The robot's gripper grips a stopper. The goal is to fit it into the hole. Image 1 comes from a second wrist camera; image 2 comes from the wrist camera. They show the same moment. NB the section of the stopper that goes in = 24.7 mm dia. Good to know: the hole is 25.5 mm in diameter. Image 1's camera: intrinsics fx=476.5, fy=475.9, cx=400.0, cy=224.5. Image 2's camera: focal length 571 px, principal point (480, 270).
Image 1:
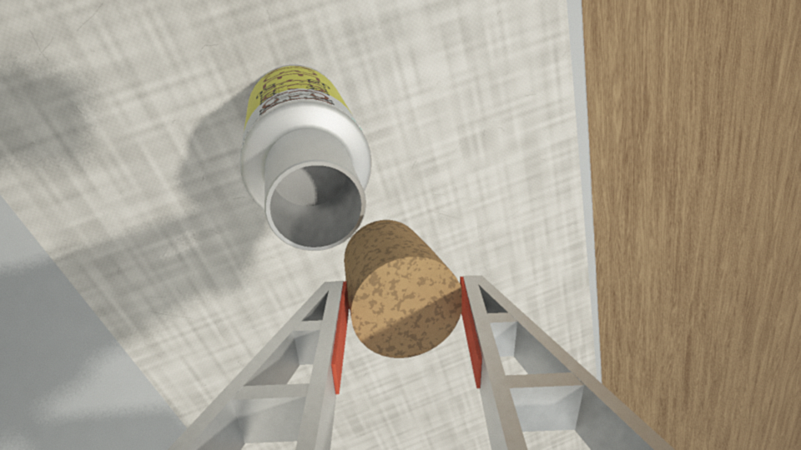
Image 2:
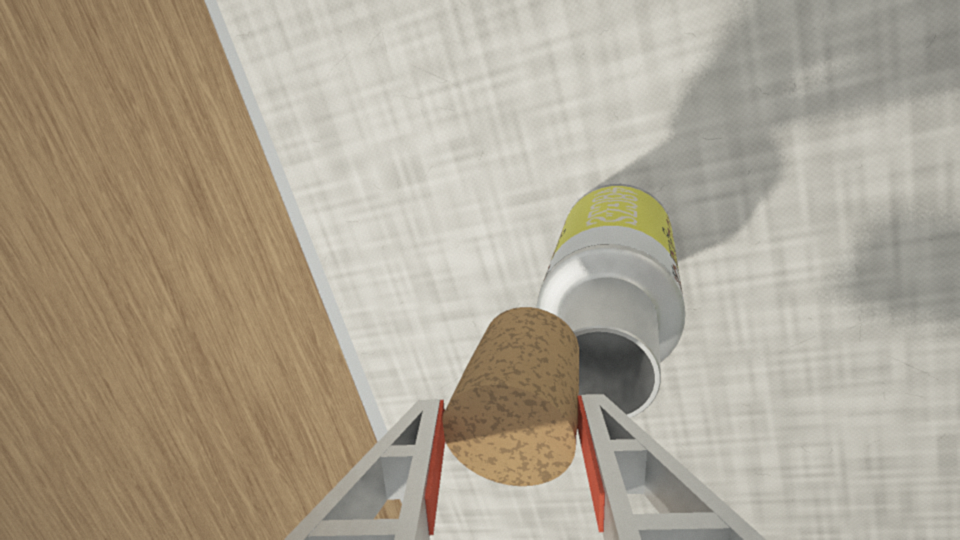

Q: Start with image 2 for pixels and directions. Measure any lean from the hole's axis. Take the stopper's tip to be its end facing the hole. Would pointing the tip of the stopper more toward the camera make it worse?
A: Yes

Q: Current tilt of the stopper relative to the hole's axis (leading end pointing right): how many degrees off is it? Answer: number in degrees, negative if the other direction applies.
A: -2

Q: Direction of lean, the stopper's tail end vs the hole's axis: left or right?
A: Right

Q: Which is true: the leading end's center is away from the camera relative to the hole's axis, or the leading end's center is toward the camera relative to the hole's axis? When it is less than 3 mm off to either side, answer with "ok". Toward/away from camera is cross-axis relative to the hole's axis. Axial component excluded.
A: Toward

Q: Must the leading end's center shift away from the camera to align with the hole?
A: Yes
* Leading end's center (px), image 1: (383, 256)
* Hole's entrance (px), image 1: (316, 207)
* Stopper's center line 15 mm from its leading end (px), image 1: (395, 281)
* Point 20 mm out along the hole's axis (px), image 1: (324, 242)
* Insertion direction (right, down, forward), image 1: [-0.24, -0.45, 0.86]
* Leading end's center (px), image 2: (530, 347)
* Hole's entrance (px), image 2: (602, 376)
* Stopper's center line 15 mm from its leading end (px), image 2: (519, 389)
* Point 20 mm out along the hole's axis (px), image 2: (597, 425)
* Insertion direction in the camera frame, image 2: [0.25, -0.38, 0.89]
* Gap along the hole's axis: 10 mm
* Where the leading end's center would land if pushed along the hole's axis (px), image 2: (537, 326)
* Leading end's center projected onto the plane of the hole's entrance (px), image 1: (376, 239)

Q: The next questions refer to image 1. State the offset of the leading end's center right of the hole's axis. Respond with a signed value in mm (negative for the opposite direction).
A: 14
